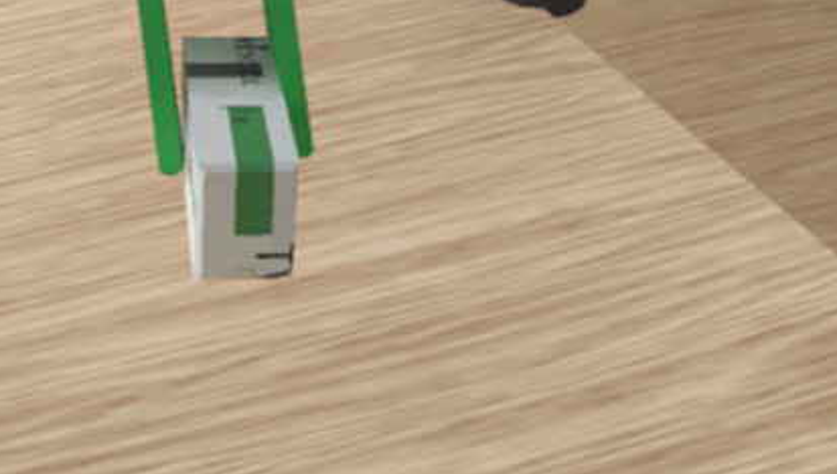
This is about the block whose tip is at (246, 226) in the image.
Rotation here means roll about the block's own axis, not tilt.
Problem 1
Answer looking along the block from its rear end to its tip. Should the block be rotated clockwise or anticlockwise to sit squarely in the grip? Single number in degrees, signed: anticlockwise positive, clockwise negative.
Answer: -8
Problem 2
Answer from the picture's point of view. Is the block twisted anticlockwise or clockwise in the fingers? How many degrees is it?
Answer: 8 degrees clockwise
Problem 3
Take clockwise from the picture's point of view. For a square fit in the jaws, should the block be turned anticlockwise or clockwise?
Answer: Anticlockwise
